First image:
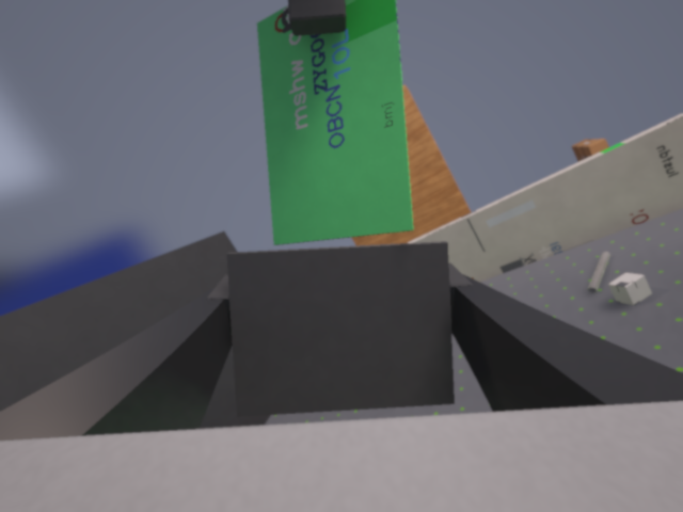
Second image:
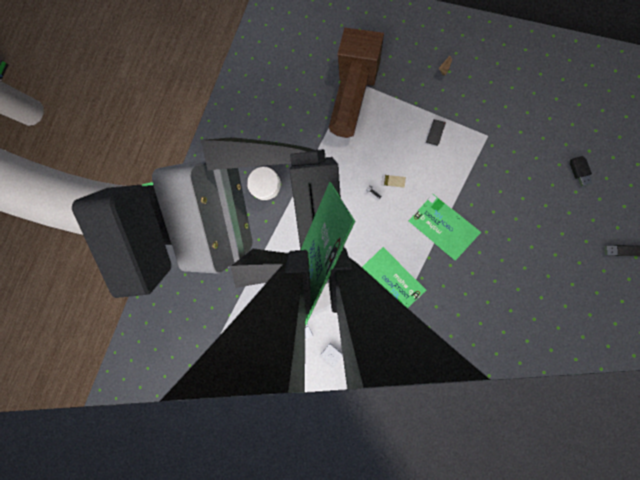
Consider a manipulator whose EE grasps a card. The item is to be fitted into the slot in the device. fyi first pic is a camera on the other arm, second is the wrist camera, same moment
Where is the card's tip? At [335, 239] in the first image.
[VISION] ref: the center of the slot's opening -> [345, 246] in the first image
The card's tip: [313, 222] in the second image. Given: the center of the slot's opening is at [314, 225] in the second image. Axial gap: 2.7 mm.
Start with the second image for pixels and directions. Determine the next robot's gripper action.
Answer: Roll the card 29 degrees counterclockwise, as seen from its tail end. Move the card 1.0 mm right and 3.3 mm away from the camera. Then guide it straight in.
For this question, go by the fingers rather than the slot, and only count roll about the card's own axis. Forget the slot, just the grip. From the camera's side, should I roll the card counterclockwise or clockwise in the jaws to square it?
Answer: counterclockwise
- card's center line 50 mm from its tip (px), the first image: [324, 94]
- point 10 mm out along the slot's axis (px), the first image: [344, 217]
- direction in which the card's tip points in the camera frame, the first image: [0.08, 1.00, 0.00]
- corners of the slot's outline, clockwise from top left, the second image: [309, 185], [311, 184], [319, 262], [317, 262]
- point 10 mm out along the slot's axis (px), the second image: [314, 231]
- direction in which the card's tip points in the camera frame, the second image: [-0.06, -0.33, 0.94]
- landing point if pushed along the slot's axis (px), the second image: [312, 220]
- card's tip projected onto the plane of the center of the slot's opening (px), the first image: [335, 246]
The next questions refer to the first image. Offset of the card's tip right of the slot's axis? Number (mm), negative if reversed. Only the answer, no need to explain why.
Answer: -3.4
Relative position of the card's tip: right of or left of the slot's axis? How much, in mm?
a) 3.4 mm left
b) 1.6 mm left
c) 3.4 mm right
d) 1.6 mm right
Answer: a
